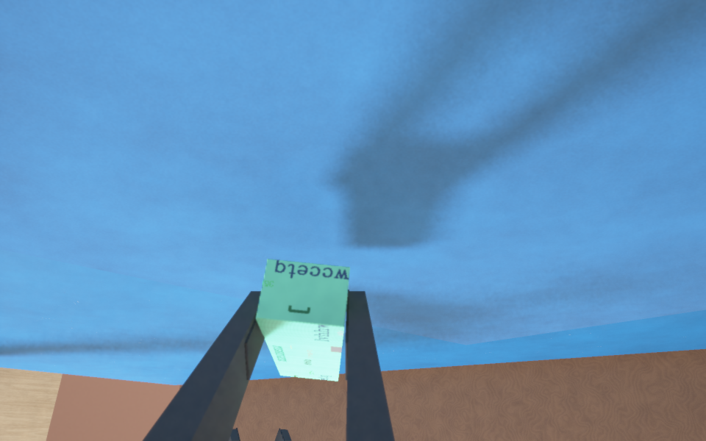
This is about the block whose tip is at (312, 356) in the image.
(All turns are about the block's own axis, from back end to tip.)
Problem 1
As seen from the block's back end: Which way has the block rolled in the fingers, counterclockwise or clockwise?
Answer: clockwise

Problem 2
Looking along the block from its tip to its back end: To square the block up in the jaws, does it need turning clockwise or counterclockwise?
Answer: clockwise

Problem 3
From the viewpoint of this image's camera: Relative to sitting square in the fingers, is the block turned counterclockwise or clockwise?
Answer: clockwise
